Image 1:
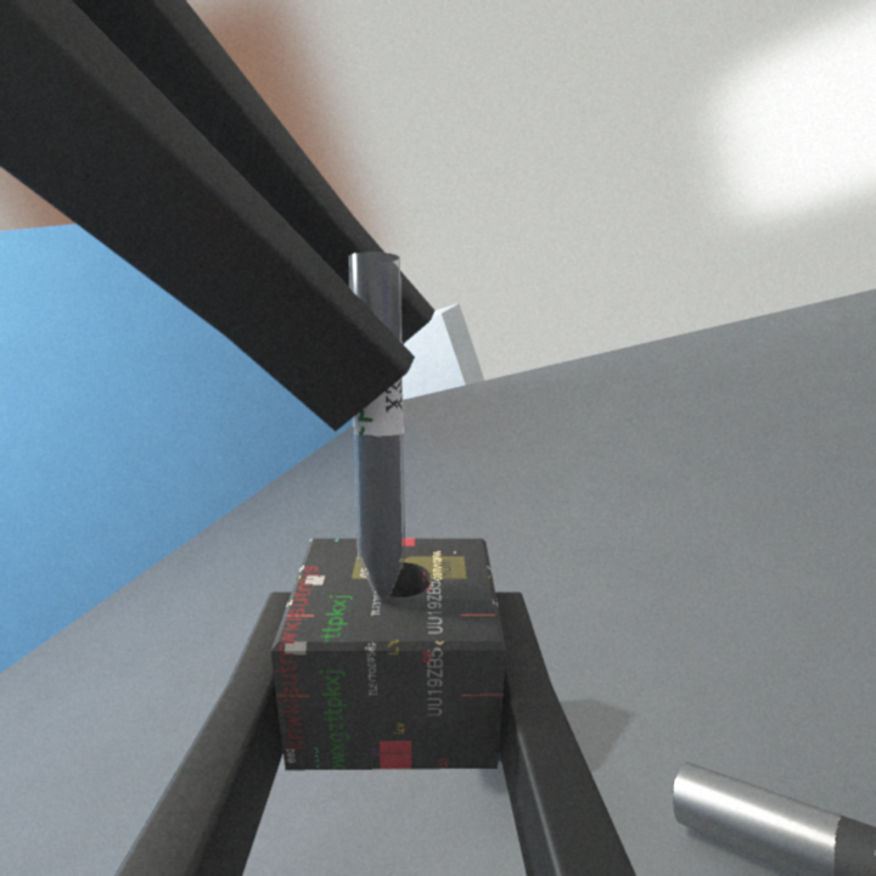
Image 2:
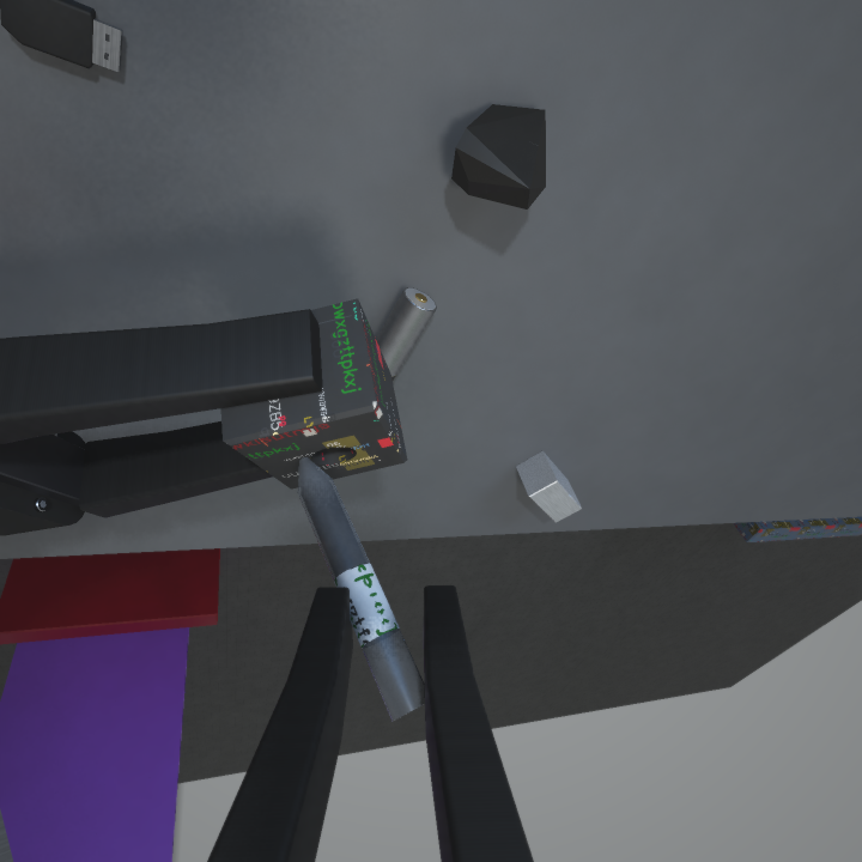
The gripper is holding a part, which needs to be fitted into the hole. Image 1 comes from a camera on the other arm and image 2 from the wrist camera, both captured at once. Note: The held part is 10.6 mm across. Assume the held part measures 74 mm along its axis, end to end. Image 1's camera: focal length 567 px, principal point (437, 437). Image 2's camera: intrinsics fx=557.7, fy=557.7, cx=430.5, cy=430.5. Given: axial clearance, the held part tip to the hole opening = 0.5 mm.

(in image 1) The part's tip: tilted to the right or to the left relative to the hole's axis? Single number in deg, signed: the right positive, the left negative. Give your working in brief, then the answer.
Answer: Tip at (382, 598)
50 mm back along its center line: (377, 373)
If it were straight, that would be at (376, 382)
The difference has a component of 0.4 px to the left
At about 4.96 px/mm, that's 0.4 / 4.96 = 0.1 mm
Its tail end leans asin(0.1 / 50) = 0° that way
Answer: 0

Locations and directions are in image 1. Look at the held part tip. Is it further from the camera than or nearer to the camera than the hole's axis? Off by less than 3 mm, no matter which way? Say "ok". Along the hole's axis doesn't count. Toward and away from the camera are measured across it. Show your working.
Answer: Image 1: tip at (382, 598), hole at (402, 579)
Image 2: tip at (303, 459), hole at (333, 456)
Let g be the gap along the axis, d the offset away from image 1's camera, and s the offset to the right in image 1
s ≈ -4.5 mm
In image 1 it looks -4.2 mm out along the axis: 0.81 g + 0.58 d + 0.01 s = -4.2
In image 2 it looks -8.8 mm across the axis (right is positive): 0.95 d + 0.31 s = -8.8
Solving: g = 0.5 mm, d = -7.8 mm
Answer: Nearer

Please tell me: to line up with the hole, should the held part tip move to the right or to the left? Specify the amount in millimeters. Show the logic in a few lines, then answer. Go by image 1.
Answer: Tip at (382, 598), hole at (402, 579)
Gap along the axis ≈ 0.5 mm
Pushed straight in, it lands at (382, 600)
Its miss has a component of 19.7 px to the left
Scale that way ≈ 4.36 px/mm
Offset = 19.7 / 4.36 = 4.5 mm
Answer: Right, 4.5 mm

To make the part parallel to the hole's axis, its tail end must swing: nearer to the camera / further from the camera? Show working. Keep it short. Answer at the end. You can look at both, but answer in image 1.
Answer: If it were straight, the part would be seen about 53° from end-on
It's seen about 68° from end-on
Its tail end leans 68 - 53 = 15° further from the camera, so its tip points nearer to the camera
Answer: Nearer
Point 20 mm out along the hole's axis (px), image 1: (401, 504)
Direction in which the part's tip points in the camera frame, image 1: [0.01, 0.99, 0.10]
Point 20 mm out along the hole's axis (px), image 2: (342, 520)
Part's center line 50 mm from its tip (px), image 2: (372, 617)
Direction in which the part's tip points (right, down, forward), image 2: [-0.45, -0.80, 0.39]
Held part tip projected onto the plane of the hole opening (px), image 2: (303, 458)
